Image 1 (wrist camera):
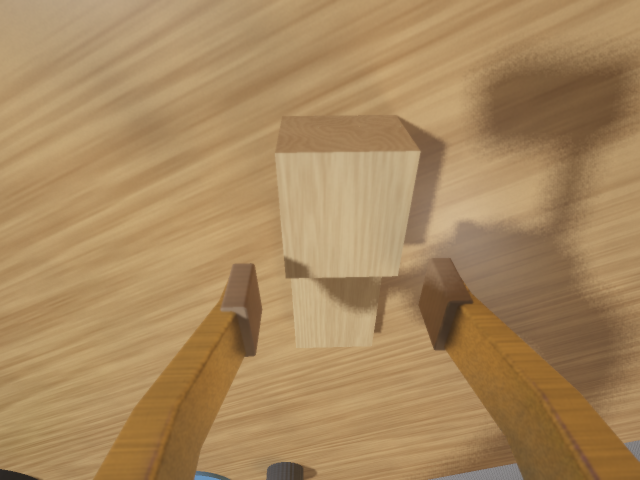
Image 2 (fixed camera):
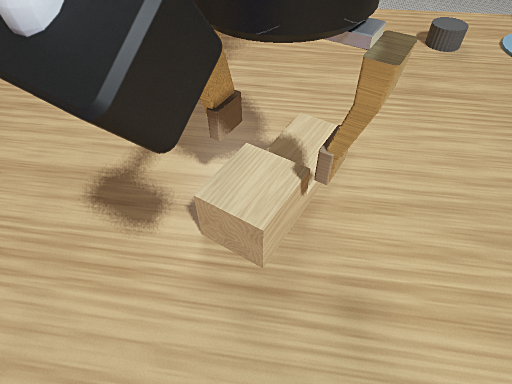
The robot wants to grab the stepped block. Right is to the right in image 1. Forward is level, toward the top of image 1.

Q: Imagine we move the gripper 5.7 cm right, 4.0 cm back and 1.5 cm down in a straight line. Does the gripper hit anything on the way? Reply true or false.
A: false
